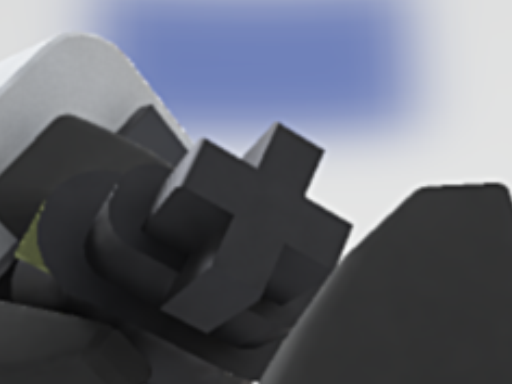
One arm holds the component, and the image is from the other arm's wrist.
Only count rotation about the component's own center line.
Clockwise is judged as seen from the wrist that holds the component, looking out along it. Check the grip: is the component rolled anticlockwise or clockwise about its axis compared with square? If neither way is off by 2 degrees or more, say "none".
Clockwise
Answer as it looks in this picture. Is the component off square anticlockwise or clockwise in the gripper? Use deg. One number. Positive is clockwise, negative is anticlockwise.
-11
